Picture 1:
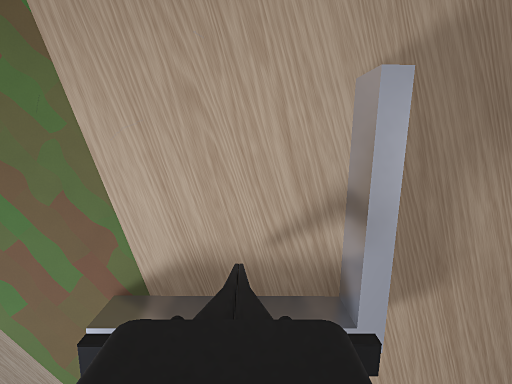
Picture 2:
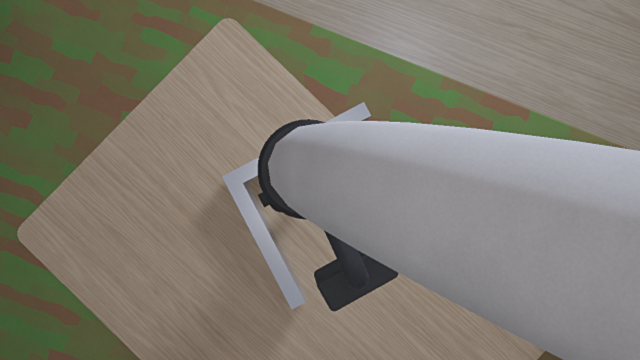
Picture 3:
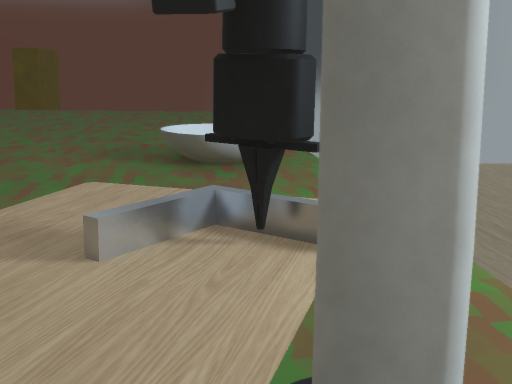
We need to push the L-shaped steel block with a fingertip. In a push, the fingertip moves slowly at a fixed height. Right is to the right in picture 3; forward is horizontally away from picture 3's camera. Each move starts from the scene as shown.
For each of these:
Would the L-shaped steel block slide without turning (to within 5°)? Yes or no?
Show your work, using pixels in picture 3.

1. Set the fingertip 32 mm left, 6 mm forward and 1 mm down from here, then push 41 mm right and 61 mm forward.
Center of mass: (226, 218)
Path: (218, 226) to (269, 209)
Looking along the push, its line passes 1 mm right of the center of mass.
That leaves almost no lever to turn it.
Answer: Yes

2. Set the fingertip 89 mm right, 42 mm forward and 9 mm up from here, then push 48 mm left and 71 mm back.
Center of mass: (226, 218)
Path: (368, 206) to (318, 227)
Looking along the push, its line passes 81 mm left of the center of mass.
Pushing on the left turns it clockwise.
Answer: No

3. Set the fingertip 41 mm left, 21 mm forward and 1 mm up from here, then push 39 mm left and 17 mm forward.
Center of mass: (226, 218)
Path: (208, 219) to (162, 213)
Looking along the push, its line passes 3 mm left of the center of mass.
That leaves almost no lever to turn it.
Answer: Yes

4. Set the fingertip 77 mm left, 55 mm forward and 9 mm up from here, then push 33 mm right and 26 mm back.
Center of mass: (226, 218)
Path: (168, 200) to (205, 207)
Looking along the push, its line passes 2 mm right of the center of mass.
That leaves almost no lever to turn it.
Answer: Yes

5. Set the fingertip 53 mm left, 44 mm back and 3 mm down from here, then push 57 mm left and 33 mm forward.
Center of mass: (226, 218)
Path: (182, 247) to (110, 233)
Looking along the push, its line passes 66 mm left of the center of mass.
Pushing on the left turns it clockwise.
Answer: No
